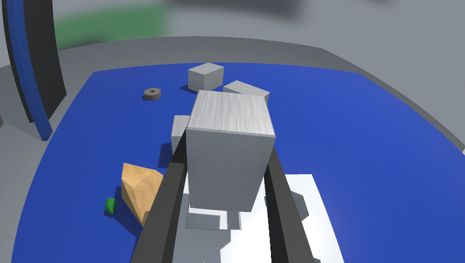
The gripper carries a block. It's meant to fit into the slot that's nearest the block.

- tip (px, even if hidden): (221, 187)
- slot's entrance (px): (213, 206)
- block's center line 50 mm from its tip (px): (227, 142)
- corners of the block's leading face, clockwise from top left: (198, 165), (246, 170), (249, 211), (191, 207)
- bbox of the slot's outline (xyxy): [186, 186, 239, 228]
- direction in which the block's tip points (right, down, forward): [-0.12, 0.80, 0.59]
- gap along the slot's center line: 33 mm
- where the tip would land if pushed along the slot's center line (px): (219, 207)
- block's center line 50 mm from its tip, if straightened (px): (227, 142)
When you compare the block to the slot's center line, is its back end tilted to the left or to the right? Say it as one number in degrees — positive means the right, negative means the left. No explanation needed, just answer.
0
